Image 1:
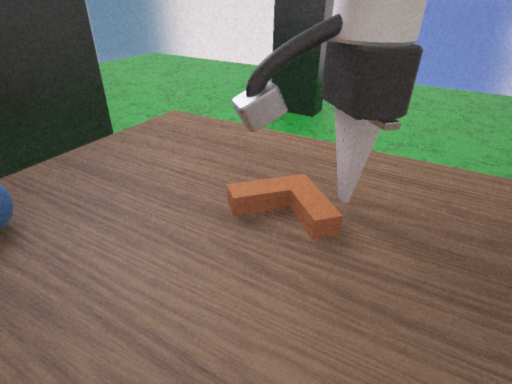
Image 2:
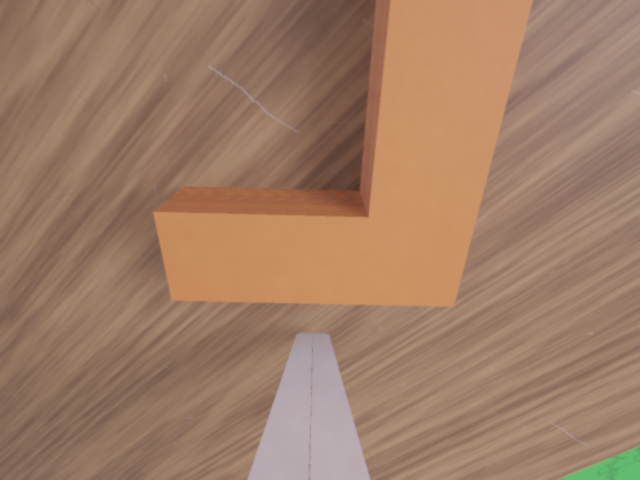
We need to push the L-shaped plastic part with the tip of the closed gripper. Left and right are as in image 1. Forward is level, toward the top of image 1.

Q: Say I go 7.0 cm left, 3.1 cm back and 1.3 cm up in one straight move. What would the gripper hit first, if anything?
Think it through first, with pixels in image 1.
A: Path of the gripper's tip: [343, 200] to [277, 206]
Height above the table: 0.7 cm to 1.9 cm
After 2.4 cm, a finger hits the L-shaped plastic part at [322, 194].
Answer: The L-shaped plastic part
